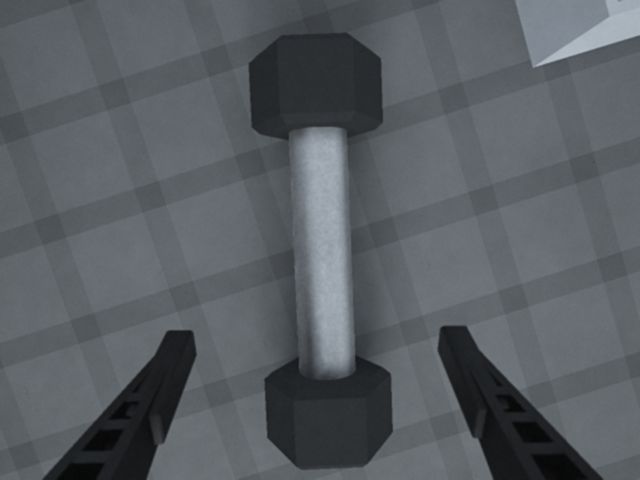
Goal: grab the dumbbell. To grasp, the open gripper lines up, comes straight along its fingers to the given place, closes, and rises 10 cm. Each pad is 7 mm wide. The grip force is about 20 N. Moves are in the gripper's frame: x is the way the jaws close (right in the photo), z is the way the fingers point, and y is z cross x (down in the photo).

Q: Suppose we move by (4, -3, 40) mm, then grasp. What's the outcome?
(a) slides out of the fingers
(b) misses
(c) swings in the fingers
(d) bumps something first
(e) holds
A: b

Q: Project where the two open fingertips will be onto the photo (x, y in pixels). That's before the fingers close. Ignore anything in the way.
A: (231, 272) and (423, 269)
